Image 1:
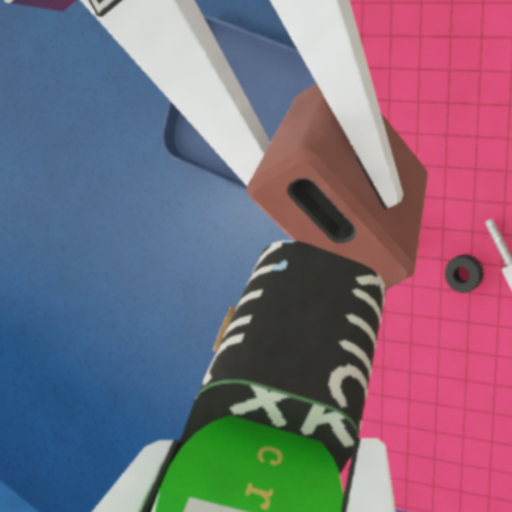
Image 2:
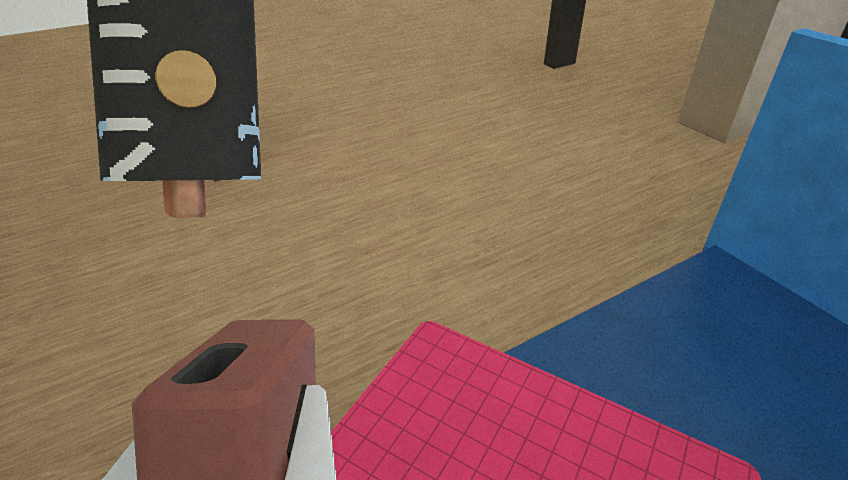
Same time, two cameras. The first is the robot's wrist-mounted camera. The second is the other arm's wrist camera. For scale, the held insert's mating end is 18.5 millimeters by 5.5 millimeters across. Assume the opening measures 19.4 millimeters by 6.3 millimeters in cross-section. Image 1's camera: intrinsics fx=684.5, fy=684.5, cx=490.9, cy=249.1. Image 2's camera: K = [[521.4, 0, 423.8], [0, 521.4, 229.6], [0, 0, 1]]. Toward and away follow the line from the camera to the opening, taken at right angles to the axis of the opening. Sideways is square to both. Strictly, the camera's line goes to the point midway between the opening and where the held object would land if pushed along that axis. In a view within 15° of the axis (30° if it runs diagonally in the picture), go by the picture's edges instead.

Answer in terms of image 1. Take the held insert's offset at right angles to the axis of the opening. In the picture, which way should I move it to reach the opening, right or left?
left
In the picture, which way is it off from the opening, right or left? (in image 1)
right
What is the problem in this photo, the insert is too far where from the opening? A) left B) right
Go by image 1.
B
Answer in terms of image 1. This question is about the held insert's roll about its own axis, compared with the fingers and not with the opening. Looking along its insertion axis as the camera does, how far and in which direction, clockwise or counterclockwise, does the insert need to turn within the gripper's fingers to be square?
It needs to turn 27.1° counterclockwise in the fingers.
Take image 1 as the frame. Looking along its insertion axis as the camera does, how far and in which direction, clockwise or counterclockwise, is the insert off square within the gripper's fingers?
It's 27.1° clockwise off square in the fingers.
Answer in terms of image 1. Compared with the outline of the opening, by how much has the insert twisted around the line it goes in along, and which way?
Anticlockwise, 30.8°.
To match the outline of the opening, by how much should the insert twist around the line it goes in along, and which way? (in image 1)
Clockwise, 30.8°.
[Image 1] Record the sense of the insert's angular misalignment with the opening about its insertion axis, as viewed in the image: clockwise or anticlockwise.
anticlockwise
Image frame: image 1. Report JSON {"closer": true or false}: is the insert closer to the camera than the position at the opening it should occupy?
{"closer": true}
